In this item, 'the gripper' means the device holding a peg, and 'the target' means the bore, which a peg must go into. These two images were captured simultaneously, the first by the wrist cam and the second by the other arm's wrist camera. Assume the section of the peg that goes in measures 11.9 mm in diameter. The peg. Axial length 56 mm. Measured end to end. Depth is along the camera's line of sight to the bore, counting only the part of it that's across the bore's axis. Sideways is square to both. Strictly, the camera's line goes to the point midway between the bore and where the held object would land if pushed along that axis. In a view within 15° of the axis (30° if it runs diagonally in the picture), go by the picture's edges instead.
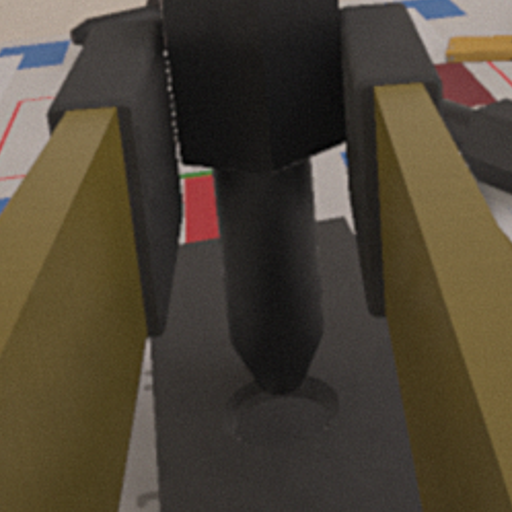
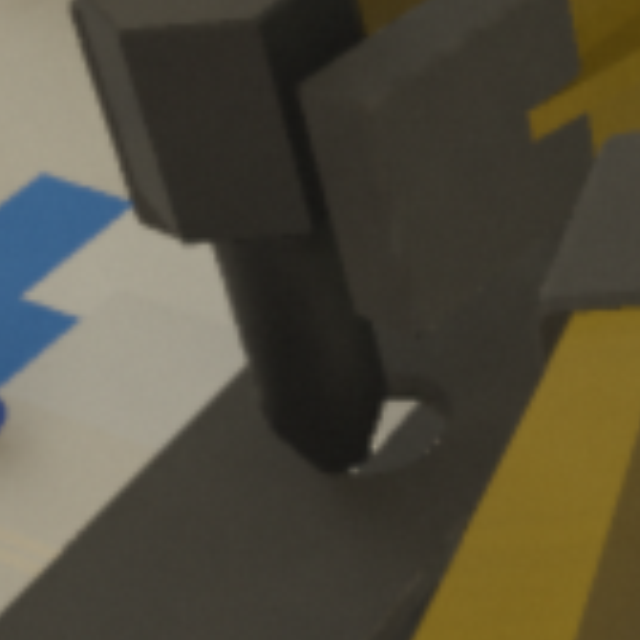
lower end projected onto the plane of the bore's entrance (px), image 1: (281, 382)
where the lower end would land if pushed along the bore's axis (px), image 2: (341, 455)
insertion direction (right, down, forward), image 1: [0.08, 0.95, 0.29]
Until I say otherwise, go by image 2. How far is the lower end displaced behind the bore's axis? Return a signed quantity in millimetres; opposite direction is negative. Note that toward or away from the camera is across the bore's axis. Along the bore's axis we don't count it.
-3.1
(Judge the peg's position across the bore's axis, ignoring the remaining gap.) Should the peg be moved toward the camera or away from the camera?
away from the camera
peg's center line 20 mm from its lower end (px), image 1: (268, 241)
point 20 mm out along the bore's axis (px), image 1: (264, 262)
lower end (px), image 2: (341, 454)
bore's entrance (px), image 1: (280, 408)
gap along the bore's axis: 0.3 mm
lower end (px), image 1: (281, 380)
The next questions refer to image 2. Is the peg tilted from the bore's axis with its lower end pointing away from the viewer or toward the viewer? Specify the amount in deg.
2.1° toward
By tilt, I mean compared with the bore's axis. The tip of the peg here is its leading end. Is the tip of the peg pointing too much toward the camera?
Yes
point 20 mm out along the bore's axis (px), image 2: (338, 272)
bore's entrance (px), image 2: (381, 422)
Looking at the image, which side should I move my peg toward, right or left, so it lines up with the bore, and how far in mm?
Right, 4.5 mm
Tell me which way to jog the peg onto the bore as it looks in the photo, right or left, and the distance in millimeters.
Right, 4.5 millimeters
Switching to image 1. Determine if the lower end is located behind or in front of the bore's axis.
behind
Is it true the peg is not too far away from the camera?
No
